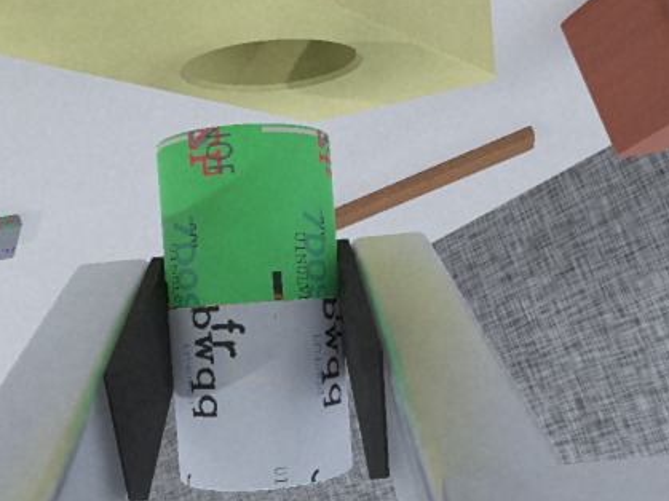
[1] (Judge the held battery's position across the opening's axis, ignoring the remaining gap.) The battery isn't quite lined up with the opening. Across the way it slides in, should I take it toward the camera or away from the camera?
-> away
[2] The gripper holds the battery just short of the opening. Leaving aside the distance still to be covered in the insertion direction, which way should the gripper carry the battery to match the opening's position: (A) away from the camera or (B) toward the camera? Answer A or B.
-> A
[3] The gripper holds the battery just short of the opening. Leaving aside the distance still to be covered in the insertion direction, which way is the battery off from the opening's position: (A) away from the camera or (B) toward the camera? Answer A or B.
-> B
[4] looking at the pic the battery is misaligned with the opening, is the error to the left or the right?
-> to the left
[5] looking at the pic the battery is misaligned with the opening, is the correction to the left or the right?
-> to the right
